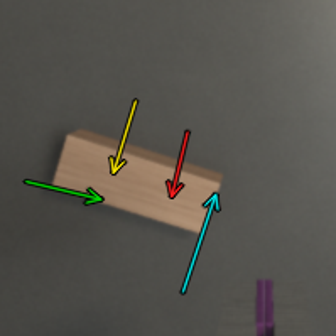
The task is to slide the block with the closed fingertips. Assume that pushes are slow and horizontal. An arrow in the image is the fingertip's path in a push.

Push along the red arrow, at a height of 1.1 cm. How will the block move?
It slides, and turns clockwise by about 35° (seen from above).
